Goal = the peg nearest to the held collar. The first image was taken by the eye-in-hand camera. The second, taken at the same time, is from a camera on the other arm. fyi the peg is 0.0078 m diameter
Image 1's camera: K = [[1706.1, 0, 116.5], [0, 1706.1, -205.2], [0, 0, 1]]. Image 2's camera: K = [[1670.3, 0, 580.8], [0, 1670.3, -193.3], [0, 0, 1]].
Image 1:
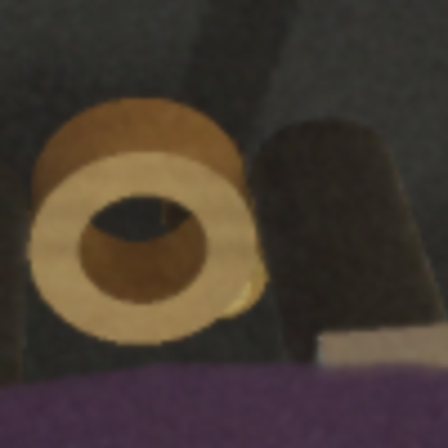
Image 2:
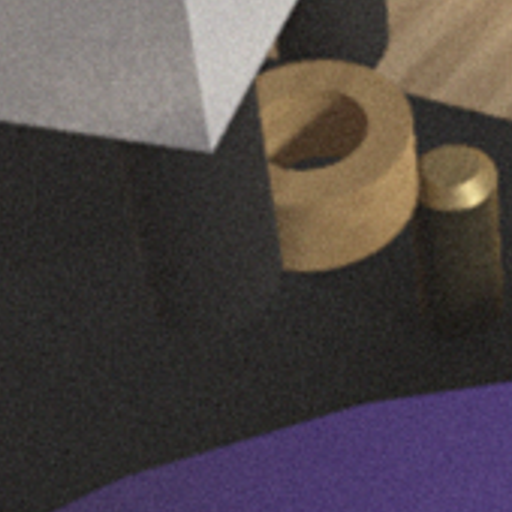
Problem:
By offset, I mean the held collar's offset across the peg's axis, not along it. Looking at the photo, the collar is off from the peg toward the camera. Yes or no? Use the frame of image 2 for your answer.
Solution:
Yes
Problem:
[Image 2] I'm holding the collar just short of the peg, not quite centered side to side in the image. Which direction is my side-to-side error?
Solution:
Leftward.
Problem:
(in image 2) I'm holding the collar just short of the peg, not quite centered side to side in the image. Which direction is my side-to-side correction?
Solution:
Rightward.
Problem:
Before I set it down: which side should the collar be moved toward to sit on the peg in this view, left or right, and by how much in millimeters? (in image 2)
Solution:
Right, 12 millimeters
